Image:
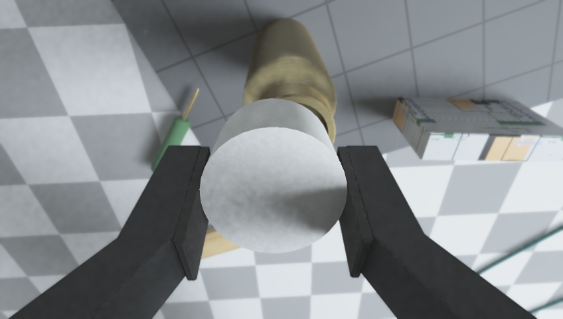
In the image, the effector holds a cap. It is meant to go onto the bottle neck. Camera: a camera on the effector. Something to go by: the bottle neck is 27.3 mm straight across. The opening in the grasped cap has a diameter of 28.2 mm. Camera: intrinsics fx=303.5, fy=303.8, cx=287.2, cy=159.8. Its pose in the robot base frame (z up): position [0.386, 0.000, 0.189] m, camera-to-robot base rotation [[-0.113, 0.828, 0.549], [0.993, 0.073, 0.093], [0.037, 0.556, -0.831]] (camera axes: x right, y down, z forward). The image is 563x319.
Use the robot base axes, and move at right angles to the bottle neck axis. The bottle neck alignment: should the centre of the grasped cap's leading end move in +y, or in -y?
+y
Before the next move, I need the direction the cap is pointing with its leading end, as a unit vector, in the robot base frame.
[0.14, 0.01, -0.99]
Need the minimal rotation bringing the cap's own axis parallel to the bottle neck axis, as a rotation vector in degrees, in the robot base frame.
[-1, 8, 0]
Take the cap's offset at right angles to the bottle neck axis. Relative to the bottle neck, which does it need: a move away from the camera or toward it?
away
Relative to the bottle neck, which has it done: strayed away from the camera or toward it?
toward
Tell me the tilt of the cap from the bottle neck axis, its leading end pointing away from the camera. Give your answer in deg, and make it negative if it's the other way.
8
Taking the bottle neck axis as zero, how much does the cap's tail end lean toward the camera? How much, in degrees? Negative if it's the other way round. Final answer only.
8
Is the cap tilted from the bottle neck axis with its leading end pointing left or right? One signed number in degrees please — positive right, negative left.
0
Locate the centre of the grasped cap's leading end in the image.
(274, 153)
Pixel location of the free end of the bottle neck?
(293, 135)
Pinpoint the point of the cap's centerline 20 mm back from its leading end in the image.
(274, 191)
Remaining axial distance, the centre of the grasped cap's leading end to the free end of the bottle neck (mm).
12.8 mm
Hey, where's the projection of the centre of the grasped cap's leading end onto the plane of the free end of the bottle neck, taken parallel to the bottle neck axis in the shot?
(274, 131)
